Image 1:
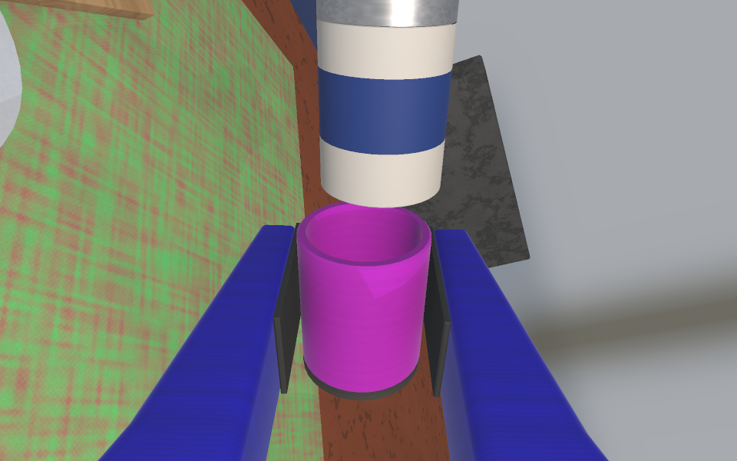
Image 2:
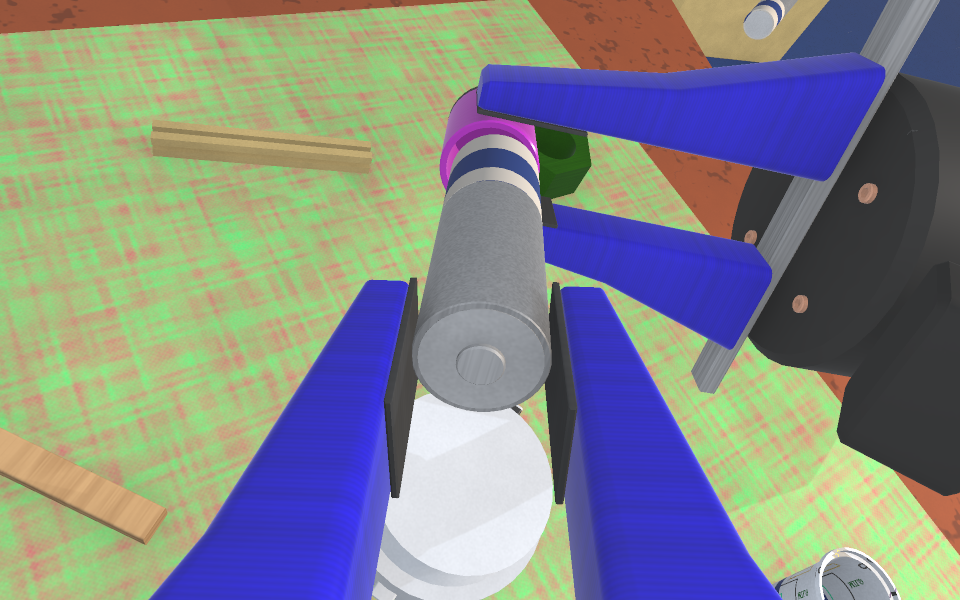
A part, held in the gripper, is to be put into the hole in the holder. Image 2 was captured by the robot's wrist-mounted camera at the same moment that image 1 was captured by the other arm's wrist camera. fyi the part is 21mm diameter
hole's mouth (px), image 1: (364, 229)
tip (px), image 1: (380, 183)
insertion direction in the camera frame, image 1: [-0.02, 0.86, 0.51]
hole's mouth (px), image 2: (489, 170)
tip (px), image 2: (494, 176)
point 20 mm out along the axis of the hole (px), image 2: (488, 204)
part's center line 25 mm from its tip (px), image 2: (491, 224)
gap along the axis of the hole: 10 mm
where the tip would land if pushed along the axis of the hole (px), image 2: (494, 161)
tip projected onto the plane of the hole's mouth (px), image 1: (378, 231)
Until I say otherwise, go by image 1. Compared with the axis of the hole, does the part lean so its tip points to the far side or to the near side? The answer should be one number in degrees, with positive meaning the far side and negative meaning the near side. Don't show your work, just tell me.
-1
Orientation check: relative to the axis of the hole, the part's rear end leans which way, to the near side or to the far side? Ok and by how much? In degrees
1° to the far side
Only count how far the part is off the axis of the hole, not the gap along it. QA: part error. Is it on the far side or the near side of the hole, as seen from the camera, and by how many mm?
Near side, 1 mm
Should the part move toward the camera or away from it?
away
